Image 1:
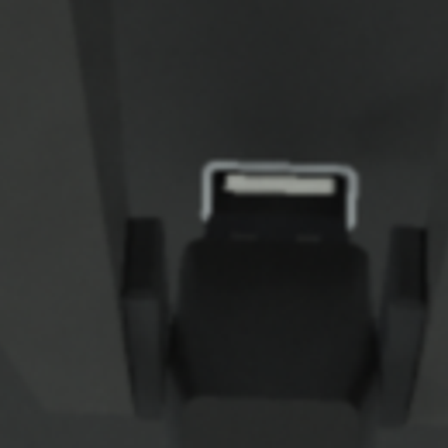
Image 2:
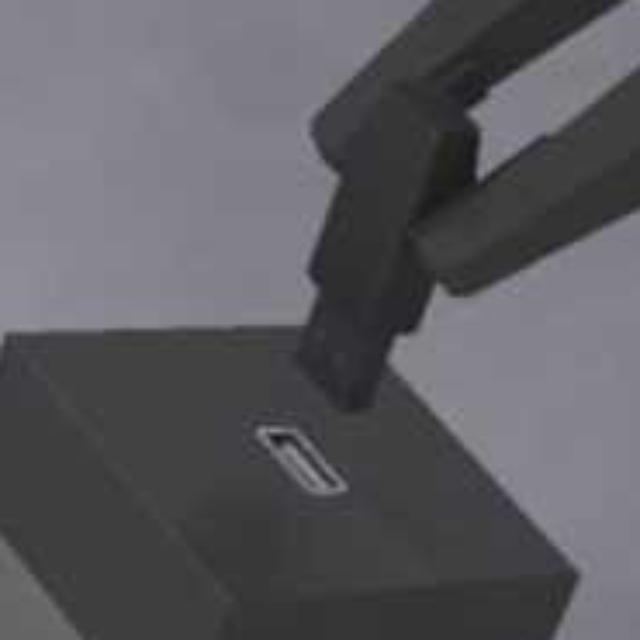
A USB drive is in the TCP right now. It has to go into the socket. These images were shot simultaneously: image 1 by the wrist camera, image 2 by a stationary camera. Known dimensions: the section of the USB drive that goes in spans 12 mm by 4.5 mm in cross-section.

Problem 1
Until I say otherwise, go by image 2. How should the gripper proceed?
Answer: It's lined up and straight, so guide it straight in.
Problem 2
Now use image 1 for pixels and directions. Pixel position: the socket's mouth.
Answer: (279, 197)
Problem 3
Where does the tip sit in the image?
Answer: (276, 239)
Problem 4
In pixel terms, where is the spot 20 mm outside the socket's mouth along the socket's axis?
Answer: (276, 279)
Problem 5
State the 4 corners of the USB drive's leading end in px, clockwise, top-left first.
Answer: (206, 212), (348, 217), (346, 266), (205, 262)
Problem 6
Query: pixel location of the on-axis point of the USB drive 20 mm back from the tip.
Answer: (273, 333)
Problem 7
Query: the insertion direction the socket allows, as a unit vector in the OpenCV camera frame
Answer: [0.01, -0.38, 0.93]
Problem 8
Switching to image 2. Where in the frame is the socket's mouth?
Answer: (301, 460)
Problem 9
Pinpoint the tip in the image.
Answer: (329, 386)
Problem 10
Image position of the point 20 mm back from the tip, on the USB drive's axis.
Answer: (381, 248)
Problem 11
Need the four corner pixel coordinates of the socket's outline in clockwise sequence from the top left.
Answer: (261, 433), (292, 431), (342, 488), (311, 490)
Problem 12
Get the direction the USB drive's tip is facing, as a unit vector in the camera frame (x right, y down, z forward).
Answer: [-0.33, 0.70, 0.64]
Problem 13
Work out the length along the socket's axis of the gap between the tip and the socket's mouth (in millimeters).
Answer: 11.2
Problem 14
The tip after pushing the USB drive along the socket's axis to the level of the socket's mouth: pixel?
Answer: (301, 460)
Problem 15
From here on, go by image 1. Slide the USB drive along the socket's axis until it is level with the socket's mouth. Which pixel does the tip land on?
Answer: (278, 195)
